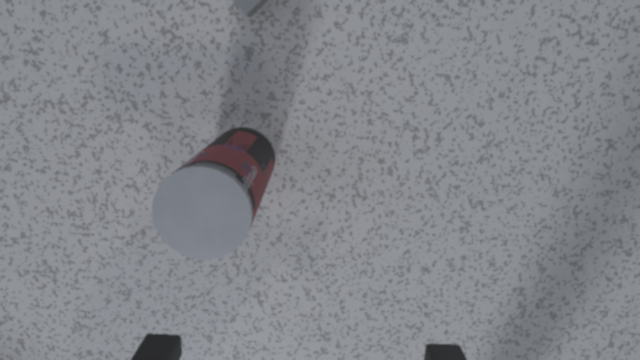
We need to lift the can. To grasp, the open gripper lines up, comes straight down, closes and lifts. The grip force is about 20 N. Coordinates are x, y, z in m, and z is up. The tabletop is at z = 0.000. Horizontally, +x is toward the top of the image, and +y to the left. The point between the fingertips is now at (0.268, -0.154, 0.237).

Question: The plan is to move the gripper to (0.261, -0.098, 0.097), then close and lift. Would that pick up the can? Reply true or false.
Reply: true

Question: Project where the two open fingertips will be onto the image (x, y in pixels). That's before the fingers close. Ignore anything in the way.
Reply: (162, 206) and (277, 211)
